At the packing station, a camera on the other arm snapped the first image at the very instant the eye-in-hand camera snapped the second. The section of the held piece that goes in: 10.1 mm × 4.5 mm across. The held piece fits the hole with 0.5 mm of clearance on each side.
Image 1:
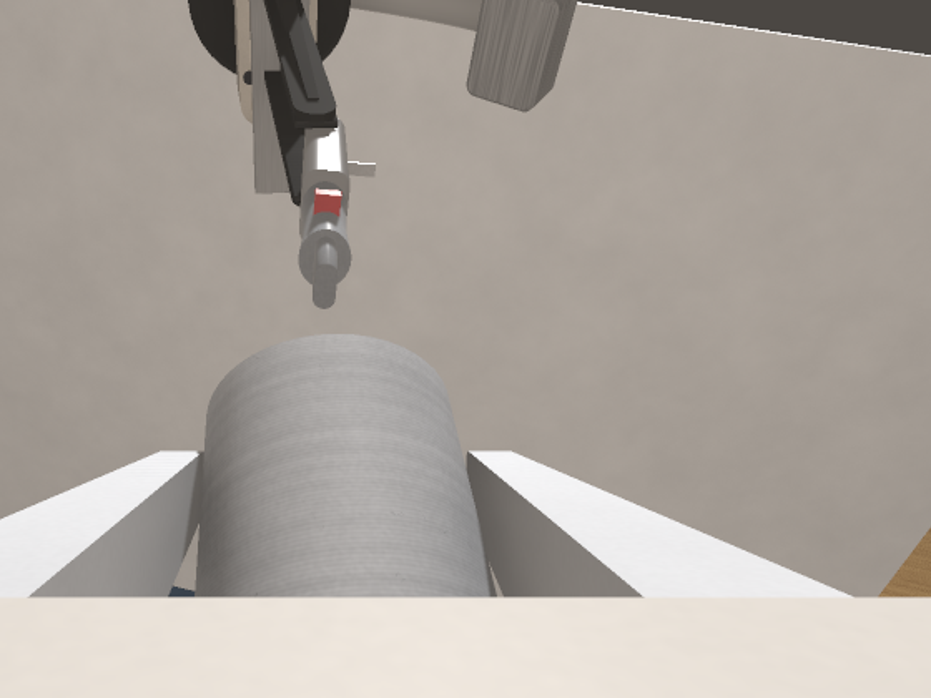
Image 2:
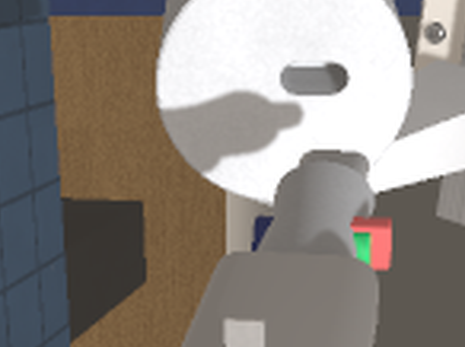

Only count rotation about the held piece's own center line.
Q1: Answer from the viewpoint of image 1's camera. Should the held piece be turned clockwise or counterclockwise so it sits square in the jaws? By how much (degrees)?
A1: Counterclockwise, 2.3°
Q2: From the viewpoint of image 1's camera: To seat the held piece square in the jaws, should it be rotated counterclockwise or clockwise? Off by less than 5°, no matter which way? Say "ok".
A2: ok
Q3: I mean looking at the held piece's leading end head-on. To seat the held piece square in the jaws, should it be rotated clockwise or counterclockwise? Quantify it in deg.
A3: Counterclockwise, 2.3°
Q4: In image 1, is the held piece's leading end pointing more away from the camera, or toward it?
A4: Toward
